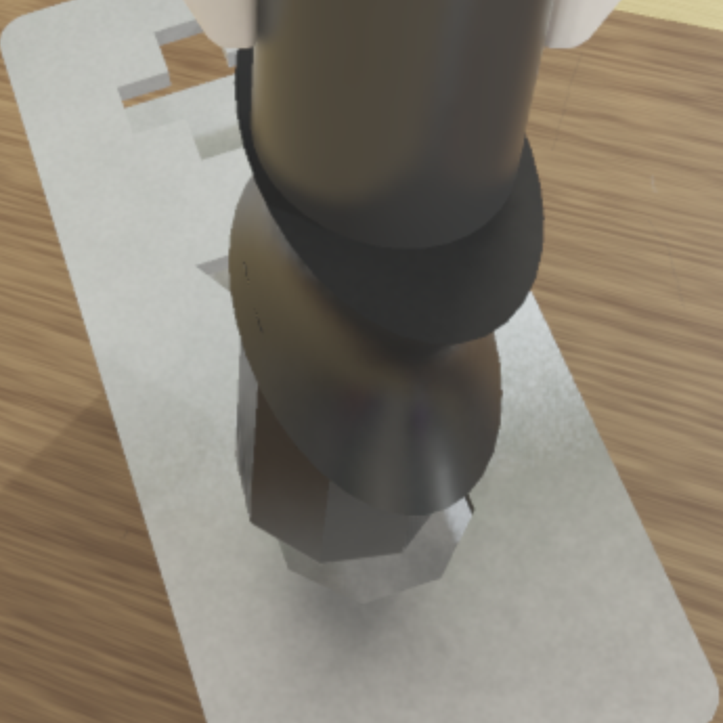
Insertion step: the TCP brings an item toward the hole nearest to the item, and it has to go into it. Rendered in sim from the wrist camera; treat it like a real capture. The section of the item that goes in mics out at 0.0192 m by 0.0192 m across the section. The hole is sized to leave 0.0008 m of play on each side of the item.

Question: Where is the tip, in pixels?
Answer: (338,482)
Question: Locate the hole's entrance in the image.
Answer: (368,503)
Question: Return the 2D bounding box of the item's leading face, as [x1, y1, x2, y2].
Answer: [242, 408, 435, 562]
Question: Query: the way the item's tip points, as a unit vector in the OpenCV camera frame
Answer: [0.00, 0.66, 0.75]
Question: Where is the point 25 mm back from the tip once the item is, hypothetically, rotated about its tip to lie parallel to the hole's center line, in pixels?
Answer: (328,362)
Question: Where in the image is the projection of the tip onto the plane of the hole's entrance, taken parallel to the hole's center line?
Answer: (343,539)
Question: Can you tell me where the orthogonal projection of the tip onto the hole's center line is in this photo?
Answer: (365,443)
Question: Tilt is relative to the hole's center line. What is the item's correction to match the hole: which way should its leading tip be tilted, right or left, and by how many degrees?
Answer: Right, 7 degrees
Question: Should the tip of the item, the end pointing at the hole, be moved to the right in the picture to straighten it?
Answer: Yes
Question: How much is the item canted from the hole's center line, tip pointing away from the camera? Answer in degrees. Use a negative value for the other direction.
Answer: -13
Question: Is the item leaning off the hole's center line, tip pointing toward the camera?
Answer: yes
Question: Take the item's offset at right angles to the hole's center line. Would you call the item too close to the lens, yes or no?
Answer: Yes
